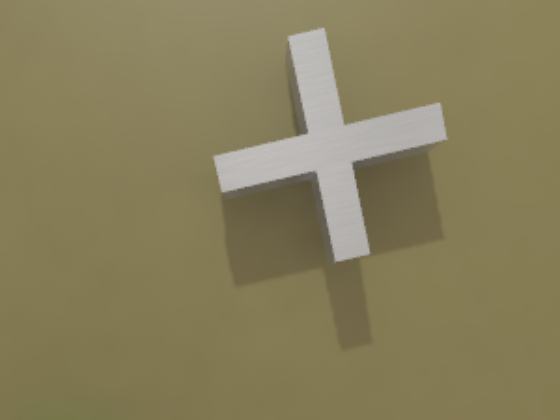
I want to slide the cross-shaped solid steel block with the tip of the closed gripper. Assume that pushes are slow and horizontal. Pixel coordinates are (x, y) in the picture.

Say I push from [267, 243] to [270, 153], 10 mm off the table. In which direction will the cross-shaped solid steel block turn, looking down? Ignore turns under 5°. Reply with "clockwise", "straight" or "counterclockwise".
clockwise
